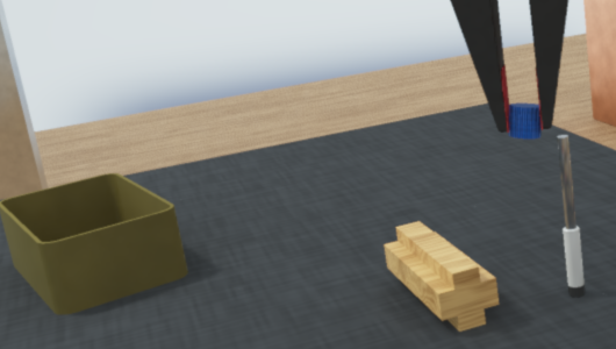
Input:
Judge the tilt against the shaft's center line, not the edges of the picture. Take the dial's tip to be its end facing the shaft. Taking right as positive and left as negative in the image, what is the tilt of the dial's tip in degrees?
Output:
-8.6°
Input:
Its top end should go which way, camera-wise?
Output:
Toward the camera.
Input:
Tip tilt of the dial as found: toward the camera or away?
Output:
As found, the tip is tilted 4.2° toward the camera.
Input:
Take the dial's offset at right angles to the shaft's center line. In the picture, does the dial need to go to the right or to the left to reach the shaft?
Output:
It needs to go to the right.
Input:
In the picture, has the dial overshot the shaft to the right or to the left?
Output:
It has overshot to the left.
